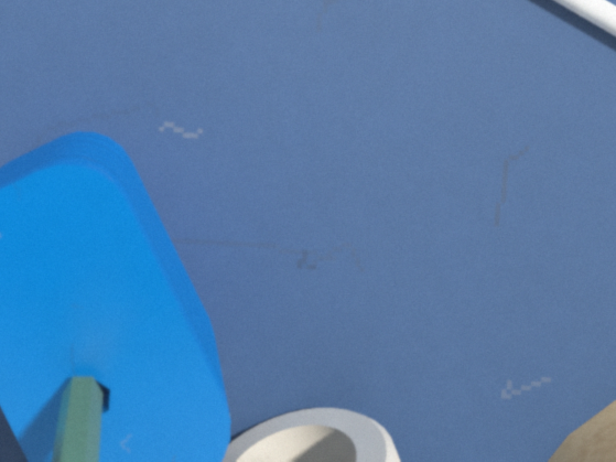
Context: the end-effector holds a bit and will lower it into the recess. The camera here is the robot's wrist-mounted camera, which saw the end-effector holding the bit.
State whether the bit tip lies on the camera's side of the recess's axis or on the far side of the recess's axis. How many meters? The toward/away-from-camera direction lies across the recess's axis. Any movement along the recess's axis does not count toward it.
0.0014 m to the camera's side
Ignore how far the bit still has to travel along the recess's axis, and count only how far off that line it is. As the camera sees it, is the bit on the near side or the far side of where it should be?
the near side
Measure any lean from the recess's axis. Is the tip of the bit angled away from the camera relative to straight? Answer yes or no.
yes
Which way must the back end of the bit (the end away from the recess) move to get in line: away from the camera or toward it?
Away from the camera
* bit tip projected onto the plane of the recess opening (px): [83, 386]
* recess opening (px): [90, 398]
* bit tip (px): [82, 392]
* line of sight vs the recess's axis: 27 degrees
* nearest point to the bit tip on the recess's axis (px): [90, 405]
